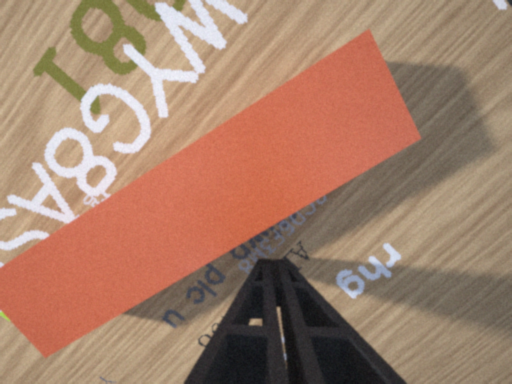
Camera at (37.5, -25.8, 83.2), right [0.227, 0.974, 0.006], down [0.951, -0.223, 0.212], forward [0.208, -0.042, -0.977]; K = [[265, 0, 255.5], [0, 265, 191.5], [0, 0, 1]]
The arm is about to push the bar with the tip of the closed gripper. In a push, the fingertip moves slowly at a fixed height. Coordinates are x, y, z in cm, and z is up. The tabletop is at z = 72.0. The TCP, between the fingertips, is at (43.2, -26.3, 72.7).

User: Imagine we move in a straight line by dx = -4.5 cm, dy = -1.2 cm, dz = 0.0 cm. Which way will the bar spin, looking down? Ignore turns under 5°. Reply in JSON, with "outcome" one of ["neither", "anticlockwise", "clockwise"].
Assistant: {"outcome": "anticlockwise"}

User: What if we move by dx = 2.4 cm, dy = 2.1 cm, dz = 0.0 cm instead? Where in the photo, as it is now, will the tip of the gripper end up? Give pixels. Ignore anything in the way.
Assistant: (329, 304)
